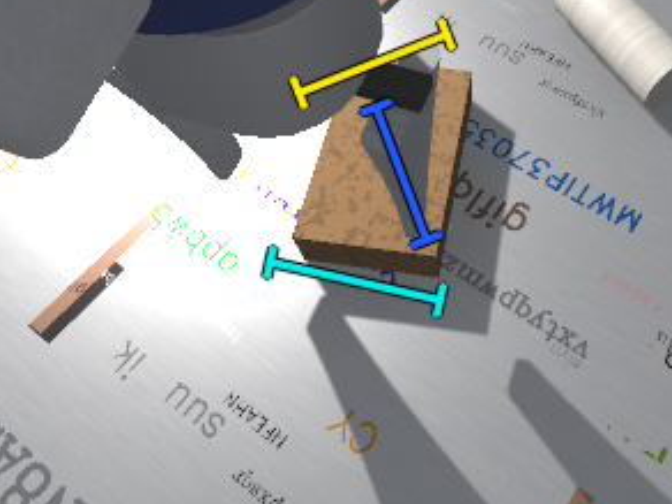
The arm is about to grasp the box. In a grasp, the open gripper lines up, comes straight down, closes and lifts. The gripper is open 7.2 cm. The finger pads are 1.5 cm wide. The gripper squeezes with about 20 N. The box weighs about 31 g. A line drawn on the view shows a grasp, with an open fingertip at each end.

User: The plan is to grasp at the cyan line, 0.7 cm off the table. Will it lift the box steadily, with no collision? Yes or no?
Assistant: No
